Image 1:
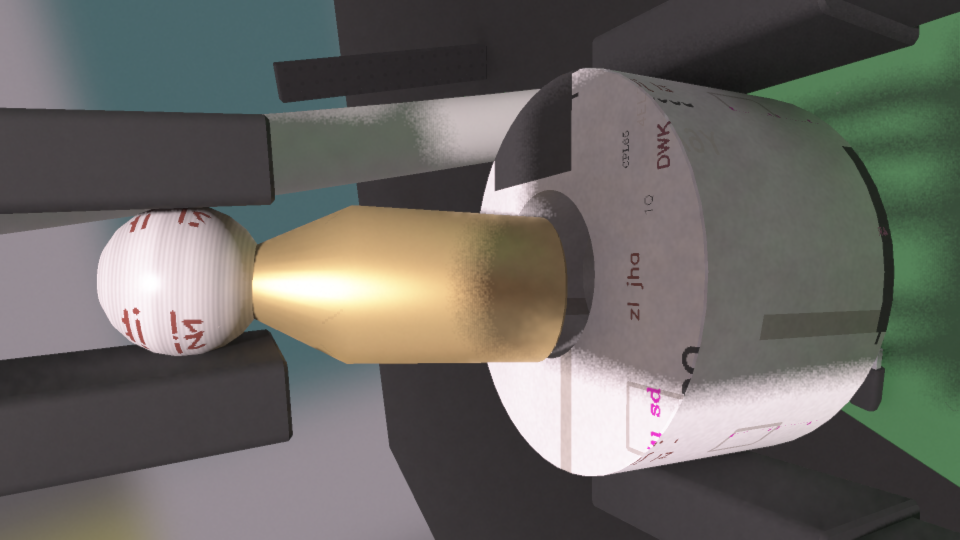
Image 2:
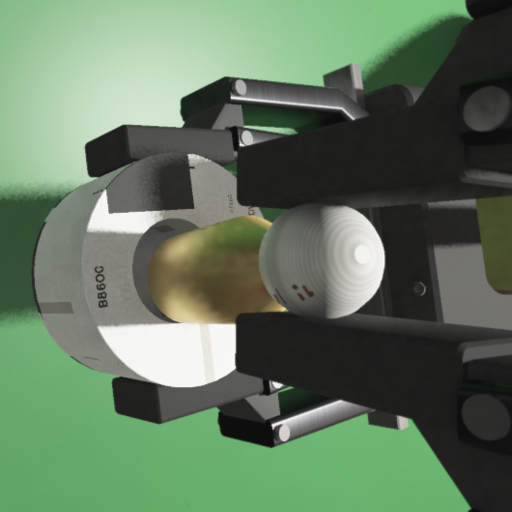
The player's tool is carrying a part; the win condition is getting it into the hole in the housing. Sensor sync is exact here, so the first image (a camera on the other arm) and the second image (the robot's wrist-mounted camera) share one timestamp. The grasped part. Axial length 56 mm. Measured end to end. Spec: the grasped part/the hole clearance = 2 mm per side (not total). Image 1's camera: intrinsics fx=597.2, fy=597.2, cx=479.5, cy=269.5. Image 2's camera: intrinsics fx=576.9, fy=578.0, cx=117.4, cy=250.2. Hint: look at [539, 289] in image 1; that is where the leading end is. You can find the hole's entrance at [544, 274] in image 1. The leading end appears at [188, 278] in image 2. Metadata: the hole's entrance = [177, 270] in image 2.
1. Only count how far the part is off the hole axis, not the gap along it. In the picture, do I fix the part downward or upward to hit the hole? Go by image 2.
Fix it upward in the picture.
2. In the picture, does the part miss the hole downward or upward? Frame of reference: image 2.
It misses downward in the picture.
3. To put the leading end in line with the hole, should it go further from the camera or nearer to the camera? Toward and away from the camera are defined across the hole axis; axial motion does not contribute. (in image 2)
nearer
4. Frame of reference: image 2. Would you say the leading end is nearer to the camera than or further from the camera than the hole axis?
further
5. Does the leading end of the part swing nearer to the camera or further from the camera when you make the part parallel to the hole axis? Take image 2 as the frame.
nearer
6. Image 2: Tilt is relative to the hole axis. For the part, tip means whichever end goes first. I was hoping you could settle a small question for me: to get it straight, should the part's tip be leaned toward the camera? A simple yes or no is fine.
Yes
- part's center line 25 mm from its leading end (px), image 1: [365, 284]
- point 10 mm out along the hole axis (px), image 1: [484, 274]
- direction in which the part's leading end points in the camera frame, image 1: [0.96, 0.04, 0.27]
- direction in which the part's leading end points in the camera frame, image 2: [-0.33, 0.11, 0.94]
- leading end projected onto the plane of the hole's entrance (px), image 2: [183, 279]
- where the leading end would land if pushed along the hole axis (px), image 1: [549, 289]
